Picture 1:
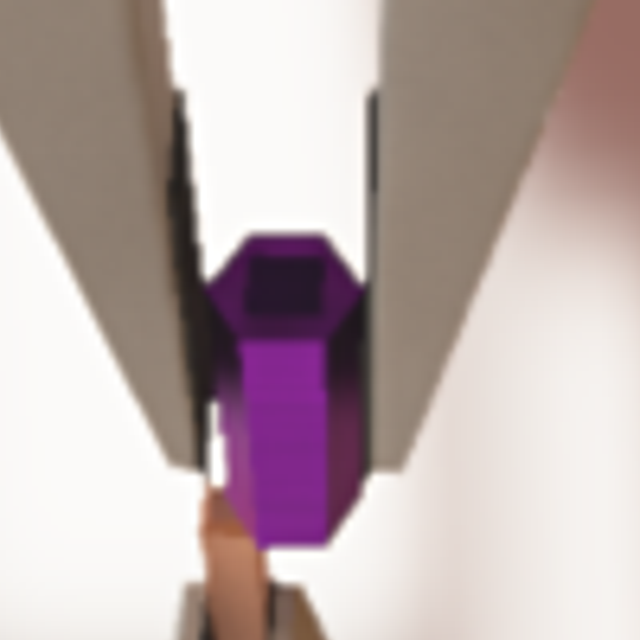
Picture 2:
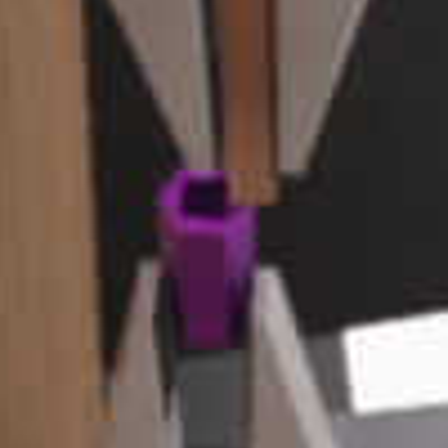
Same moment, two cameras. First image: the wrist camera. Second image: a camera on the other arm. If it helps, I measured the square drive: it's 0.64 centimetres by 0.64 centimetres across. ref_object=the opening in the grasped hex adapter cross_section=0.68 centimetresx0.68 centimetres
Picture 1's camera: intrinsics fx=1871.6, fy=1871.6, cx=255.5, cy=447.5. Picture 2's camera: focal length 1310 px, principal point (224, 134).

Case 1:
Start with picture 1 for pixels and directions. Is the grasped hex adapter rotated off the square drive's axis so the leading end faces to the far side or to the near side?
far side
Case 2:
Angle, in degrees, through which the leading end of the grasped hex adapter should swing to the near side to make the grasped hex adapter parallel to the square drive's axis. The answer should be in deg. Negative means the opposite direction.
2
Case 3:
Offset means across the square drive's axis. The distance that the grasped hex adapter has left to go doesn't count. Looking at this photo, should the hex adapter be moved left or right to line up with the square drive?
It should be moved left.
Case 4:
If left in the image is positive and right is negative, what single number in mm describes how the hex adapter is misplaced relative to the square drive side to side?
-7 mm
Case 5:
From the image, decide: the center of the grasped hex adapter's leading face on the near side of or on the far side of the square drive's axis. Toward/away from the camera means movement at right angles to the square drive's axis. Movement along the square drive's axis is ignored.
near side
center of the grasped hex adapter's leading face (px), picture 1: (294, 499)
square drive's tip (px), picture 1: (228, 503)
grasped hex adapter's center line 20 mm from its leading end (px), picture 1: (289, 385)
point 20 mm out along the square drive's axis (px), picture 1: (212, 386)
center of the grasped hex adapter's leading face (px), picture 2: (204, 198)
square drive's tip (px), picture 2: (252, 188)
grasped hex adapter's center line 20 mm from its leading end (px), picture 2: (208, 268)
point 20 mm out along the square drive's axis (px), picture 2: (255, 256)
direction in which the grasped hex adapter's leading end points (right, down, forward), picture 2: [-0.02, -0.58, -0.81]
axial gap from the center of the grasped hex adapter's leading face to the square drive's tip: 2 mm
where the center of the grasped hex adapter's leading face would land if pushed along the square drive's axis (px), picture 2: (203, 191)
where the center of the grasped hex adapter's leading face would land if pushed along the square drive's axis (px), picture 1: (295, 510)
